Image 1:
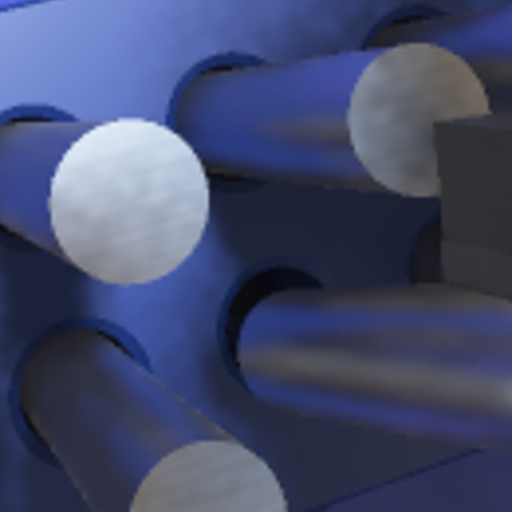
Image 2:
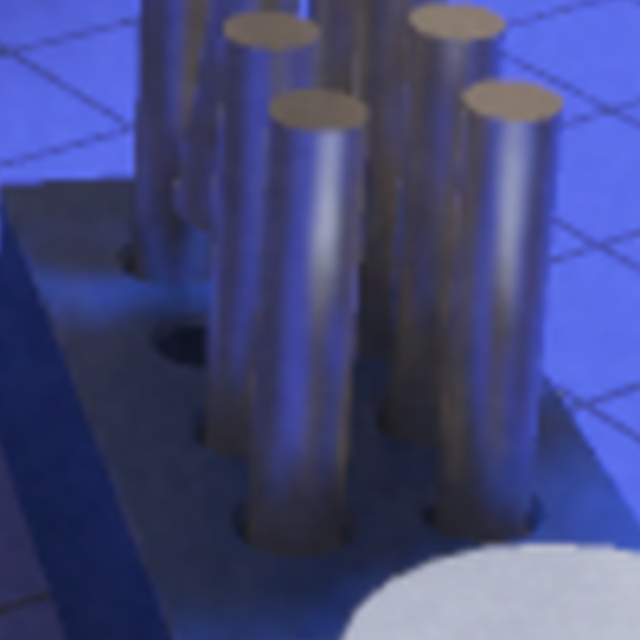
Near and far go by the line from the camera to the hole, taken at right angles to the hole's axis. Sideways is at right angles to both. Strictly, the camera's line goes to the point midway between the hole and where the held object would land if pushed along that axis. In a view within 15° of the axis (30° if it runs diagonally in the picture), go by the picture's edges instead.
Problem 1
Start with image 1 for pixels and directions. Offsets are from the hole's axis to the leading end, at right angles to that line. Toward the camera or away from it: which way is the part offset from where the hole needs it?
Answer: Toward
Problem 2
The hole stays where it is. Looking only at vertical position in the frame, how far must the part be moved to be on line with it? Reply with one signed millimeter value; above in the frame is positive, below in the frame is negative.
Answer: +1.2 mm
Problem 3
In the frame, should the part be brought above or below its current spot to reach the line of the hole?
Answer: Above
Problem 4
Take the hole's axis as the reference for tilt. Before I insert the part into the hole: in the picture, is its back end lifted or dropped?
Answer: Lifted
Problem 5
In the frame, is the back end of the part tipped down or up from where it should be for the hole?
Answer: up
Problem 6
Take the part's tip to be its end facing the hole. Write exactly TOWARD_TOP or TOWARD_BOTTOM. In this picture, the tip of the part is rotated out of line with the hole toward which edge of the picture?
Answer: TOWARD_BOTTOM
